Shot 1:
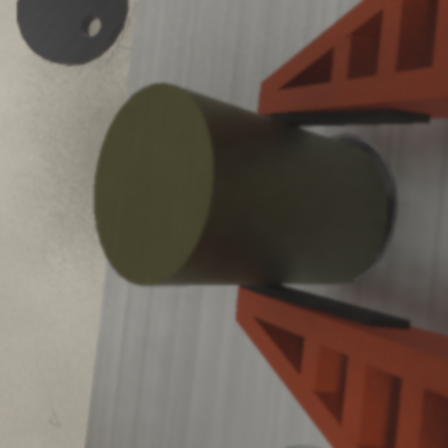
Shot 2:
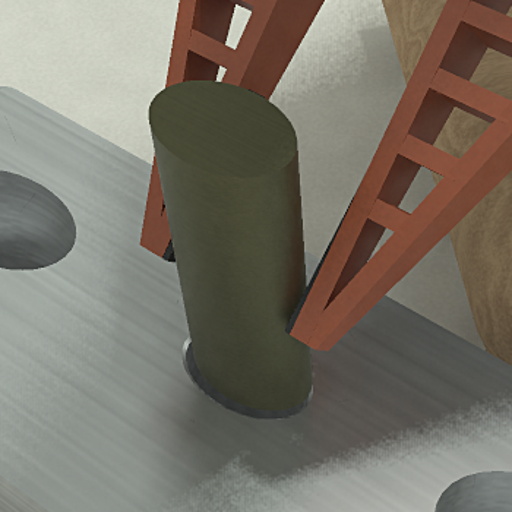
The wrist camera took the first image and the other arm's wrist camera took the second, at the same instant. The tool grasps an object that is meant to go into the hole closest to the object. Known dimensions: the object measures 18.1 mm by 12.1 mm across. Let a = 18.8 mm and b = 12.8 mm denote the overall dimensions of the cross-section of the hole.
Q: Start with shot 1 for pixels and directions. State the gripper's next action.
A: Swing the object's tail end 7° right, pivoting on its leading end. Move the object 0.8 mm up in the image. Then push it straight in.
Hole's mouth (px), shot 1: (342, 208)
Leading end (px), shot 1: (339, 213)
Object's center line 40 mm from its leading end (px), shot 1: (193, 190)
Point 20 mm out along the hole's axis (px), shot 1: (304, 202)
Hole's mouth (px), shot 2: (246, 370)
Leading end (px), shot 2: (252, 364)
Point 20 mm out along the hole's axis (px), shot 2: (249, 273)
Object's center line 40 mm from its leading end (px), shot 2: (227, 174)
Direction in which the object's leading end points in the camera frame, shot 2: [0.11, 0.64, 0.76]
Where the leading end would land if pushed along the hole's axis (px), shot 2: (251, 372)
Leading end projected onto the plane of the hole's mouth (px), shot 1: (342, 214)
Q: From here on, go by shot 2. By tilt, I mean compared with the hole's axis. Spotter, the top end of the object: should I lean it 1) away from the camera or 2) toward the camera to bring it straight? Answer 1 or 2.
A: 1
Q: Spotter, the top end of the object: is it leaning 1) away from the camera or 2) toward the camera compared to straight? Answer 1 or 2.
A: 2
